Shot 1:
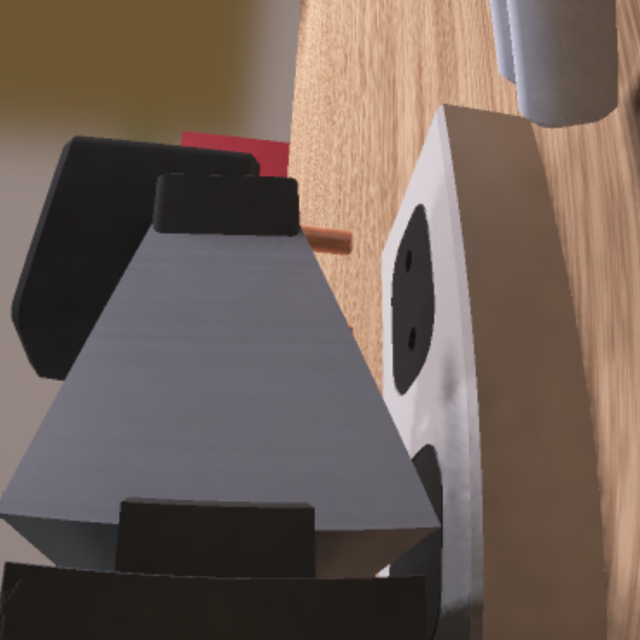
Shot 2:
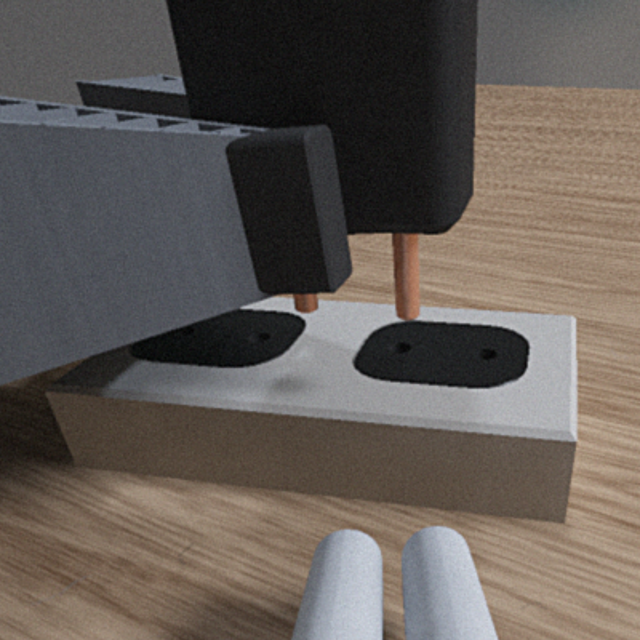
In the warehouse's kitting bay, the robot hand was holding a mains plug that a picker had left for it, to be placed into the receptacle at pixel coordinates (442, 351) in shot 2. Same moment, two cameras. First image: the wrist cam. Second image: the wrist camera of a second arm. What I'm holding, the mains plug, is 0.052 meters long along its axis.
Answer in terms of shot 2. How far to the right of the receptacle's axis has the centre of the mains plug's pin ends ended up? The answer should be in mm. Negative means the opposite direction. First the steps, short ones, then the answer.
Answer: Tip at (356, 313), receptacle at (442, 351)
Gap along the axis ≈ 16.6 mm
Pushed straight in, it lands at (363, 392)
Its miss has a component of 80.0 px to the left
Scale that way ≈ 4.82 px/mm
Offset = 80.0 / 4.82 = 16.6 mm
Answer: -16.6
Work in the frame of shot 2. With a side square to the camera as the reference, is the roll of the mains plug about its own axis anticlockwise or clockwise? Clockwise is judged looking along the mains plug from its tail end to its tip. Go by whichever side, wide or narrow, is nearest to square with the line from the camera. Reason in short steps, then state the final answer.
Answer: Across its tip, its midline runs from (296, 309) to (419, 317)
Square to the camera, that would run from (292, 317) to (420, 309)
So it's rolled about 18° clockwise
Answer: clockwise
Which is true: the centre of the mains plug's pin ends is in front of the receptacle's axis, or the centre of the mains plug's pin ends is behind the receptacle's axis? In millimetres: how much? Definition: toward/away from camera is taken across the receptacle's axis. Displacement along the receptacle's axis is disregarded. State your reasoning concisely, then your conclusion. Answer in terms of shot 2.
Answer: Shot 2: tip at (356, 313), receptacle at (442, 351)
Shot 1: tip at (351, 288), receptacle at (410, 299)
Let g be the gap along the axis, d the offset away from shot 2's camera, and s the offset to the right in shot 2
s ≈ -16.6 mm
In shot 2 it looks 6.9 mm out along the axis: 0.89 g + 0.45 d + 0.03 s = 6.9
In shot 1 it looks -0.7 mm across the axis (down is positive): 0.73 d - 0.68 s = -0.7
Solving: g = 16.6 mm, d = -16.4 mm
Answer: 16.4 mm in front
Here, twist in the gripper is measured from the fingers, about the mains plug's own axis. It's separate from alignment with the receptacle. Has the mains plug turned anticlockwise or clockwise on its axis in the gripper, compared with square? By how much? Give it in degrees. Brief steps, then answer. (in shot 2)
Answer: Across its tip, its midline runs from (296, 309) to (419, 317)
Square in the fingers, that would run from (296, 309) to (419, 317)
So it's rolled about 0°
Answer: 0°
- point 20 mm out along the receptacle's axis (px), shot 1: (315, 288)
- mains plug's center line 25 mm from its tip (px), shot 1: (204, 271)
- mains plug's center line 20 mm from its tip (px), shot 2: (346, 198)
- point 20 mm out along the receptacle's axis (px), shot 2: (442, 261)
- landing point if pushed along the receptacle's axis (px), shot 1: (444, 299)
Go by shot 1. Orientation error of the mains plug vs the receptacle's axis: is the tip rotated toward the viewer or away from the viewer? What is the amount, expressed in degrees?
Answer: 0°
